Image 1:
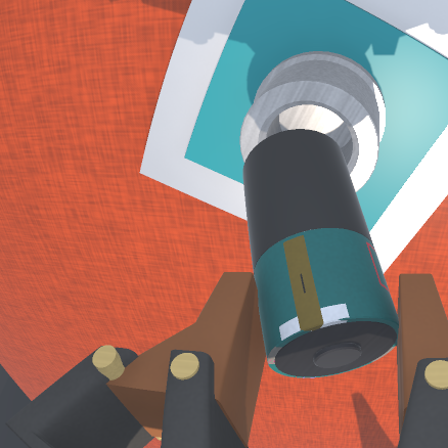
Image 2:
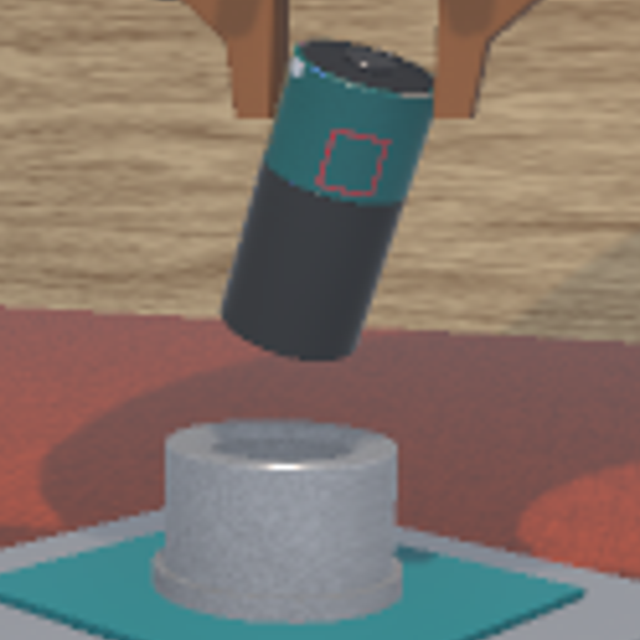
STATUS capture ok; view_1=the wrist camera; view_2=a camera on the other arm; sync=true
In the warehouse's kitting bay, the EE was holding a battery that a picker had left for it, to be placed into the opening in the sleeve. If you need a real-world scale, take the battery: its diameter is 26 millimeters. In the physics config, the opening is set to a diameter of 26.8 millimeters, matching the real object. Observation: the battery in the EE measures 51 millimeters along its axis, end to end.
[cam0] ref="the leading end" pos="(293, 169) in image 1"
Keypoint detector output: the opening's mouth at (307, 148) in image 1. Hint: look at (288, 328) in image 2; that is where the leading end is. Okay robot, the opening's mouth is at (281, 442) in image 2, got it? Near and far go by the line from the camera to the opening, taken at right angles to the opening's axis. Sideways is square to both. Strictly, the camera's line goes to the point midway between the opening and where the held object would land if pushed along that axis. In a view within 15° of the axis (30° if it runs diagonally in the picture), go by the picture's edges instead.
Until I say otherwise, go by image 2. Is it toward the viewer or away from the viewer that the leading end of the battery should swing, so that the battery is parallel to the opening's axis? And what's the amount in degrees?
17 degrees toward
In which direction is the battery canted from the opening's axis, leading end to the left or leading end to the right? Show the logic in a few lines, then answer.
Leading end at (288, 328)
50 mm back along its center line: (368, 65)
If it were straight, that would be at (297, 46)
The difference has a component of 69.9 px to the right
At about 5.87 px/mm, that's 69.9 / 5.87 = 11.9 mm
Its tail end leans asin(11.9 / 50) = 14° that way, so its leading end points to the left
=> Left
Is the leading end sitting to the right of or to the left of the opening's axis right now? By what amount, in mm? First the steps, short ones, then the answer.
Leading end at (288, 328), opening at (281, 442)
Gap along the axis ≈ 20.5 mm
Pushed straight in, it lands at (284, 437)
Its miss has a component of 3.0 px to the right
Scale that way ≈ 5.44 px/mm
Offset = 3.0 / 5.44 = 0.6 mm
=> 0.6 mm right
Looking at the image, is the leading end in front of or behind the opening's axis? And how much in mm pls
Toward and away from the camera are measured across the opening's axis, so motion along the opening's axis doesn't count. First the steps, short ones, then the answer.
Image 2: leading end at (288, 328), opening at (281, 442)
Image 1: leading end at (293, 169), opening at (307, 148)
Let g be the gap along the axis, d the offset away from image 2's camera, and s the offset to the right in image 2
s ≈ 0.5 mm
In image 2 it looks 21.0 mm out along the axis: 0.98 g + 0.21 d = 21.0
In image 1 it looks 6.0 mm out along the axis: 0.47 g - 0.77 d - 0.44 s = 6.0
Solving: g = 20.5 mm, d = 4.4 mm
=> 4.4 mm behind
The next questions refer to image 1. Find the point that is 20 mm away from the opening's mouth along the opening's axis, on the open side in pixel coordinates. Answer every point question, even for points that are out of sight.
(296, 183)
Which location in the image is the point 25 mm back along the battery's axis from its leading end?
(310, 246)
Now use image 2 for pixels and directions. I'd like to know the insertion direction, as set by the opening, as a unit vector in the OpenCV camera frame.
[-0.01, 0.97, 0.23]
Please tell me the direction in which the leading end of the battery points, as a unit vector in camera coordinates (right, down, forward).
[-0.21, 0.83, 0.52]
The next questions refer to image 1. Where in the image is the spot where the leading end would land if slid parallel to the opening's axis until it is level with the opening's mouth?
(306, 134)
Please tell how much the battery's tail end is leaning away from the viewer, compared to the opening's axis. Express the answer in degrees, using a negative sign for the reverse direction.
8
